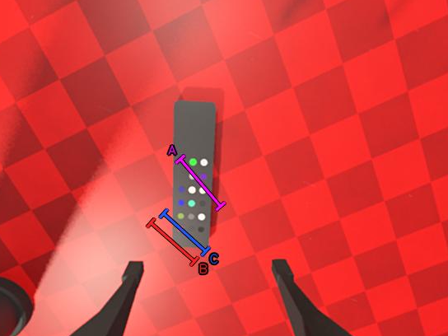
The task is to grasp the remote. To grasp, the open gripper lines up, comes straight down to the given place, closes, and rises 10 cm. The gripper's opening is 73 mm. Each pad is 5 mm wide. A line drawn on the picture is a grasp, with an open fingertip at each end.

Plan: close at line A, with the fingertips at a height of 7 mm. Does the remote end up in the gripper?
No.
